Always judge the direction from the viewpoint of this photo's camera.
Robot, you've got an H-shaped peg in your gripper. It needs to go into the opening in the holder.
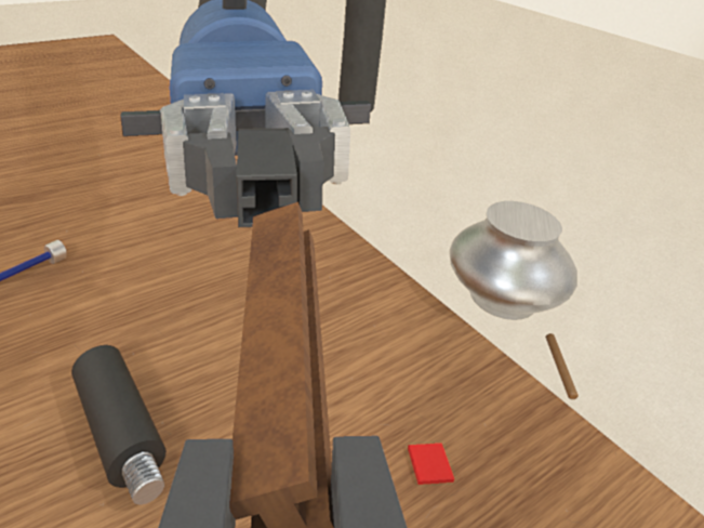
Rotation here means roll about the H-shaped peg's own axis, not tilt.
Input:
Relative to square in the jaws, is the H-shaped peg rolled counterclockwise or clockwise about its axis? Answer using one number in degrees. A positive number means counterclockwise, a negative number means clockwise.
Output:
21
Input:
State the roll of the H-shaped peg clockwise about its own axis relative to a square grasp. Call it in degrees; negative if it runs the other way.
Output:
-21
